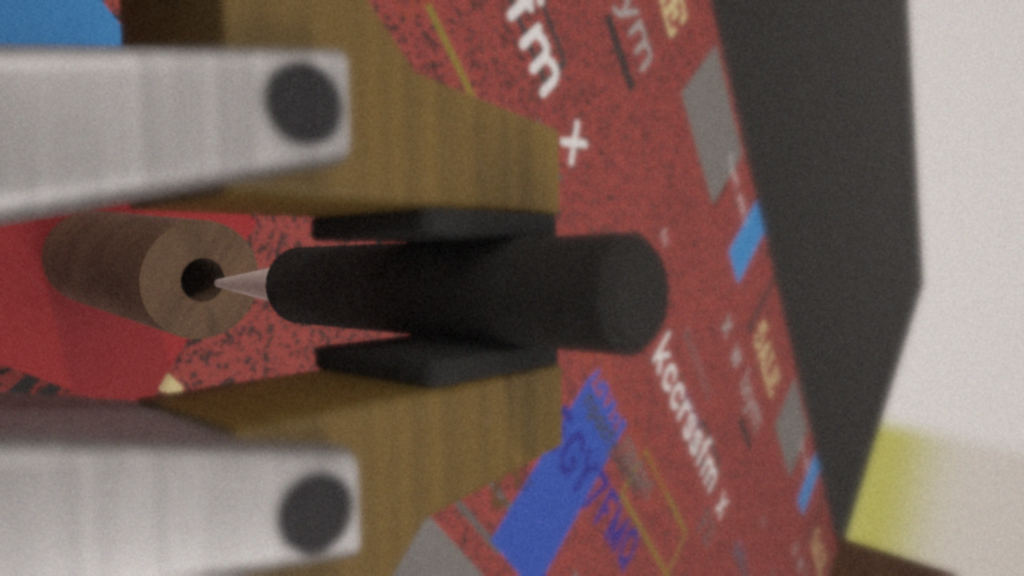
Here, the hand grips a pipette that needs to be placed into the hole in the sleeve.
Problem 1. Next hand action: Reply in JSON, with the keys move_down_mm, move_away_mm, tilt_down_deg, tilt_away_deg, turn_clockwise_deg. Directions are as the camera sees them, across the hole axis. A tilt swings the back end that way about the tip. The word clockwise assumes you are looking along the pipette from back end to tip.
{"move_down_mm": 0.0, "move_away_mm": -0.3, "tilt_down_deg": 5, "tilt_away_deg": 3, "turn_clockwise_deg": 0}
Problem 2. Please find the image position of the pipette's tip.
(218, 283)
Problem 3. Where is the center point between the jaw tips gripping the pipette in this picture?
(496, 287)
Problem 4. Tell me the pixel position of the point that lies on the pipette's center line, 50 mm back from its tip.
(461, 289)
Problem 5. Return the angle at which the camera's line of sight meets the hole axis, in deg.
26°
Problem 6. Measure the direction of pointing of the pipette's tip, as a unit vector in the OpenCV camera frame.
[-0.75, -0.02, 0.67]
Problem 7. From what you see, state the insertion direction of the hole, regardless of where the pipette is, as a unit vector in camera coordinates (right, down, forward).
[-0.76, -0.11, 0.64]
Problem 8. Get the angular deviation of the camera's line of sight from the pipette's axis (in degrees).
25°
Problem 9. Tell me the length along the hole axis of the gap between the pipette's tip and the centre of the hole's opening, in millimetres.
4.1 mm
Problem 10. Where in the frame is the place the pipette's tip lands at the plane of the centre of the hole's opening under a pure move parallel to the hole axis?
(204, 280)
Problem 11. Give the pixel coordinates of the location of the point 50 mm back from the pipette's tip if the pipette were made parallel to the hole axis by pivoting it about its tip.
(470, 335)
